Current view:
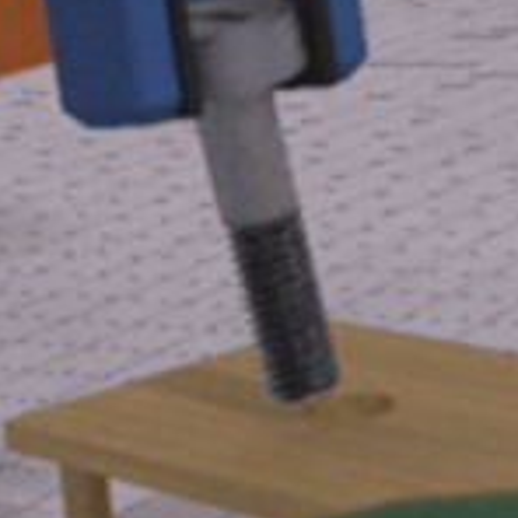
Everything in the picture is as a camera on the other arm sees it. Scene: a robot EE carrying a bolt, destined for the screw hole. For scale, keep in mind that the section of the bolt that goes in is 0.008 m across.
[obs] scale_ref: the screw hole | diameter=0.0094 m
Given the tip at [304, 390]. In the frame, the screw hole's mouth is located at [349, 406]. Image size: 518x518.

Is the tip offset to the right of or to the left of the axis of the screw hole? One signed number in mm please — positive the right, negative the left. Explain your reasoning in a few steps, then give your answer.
Tip at [304, 390], screw hole at [349, 406]
Gap along the axis ≈ 3.1 mm
Pushed straight in, it lands at [306, 420]
Its miss has a component of 43.7 px to the left
Scale that way ≈ 10.13 px/mm
Offset = 43.7 / 10.13 = 4.3 mm
=> -4.3

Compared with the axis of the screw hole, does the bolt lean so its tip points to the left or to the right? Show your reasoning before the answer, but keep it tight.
Tip at [304, 390]
30 mm back along its center line: [232, 101]
If it were straight, that would be at [276, 86]
The difference has a component of 44.9 px to the left
At about 10.61 px/mm, that's 44.9 / 10.61 = 4.2 mm
Its tail end leans asin(4.2 / 30) = 8° that way, so its tip points to the right
=> Right

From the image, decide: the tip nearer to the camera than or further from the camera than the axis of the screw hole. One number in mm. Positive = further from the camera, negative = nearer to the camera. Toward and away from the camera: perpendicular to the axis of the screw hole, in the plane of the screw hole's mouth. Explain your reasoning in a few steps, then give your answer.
Tip at [304, 390], screw hole at [349, 406]
Gap along the axis ≈ 3.1 mm
Pushed straight in, it lands at [306, 420]
Its miss has a component of 9.5 px nearer to the camera
Scale that way ≈ 2.79 px/mm
Offset = 9.5 / 2.79 = 3.4 mm
=> -3.4

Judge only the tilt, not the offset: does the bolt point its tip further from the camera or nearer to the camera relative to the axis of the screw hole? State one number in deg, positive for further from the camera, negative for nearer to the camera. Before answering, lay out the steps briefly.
If it were straight, the bolt would be seen about 75° from end-on
It's seen about 69° from end-on
Its tail end leans 75 - 69 = 6° nearer to the camera, so its tip points further from the camera
=> 6
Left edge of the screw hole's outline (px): [302, 410]
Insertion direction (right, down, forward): [0.10, 0.96, 0.27]
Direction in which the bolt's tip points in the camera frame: [0.24, 0.90, 0.37]
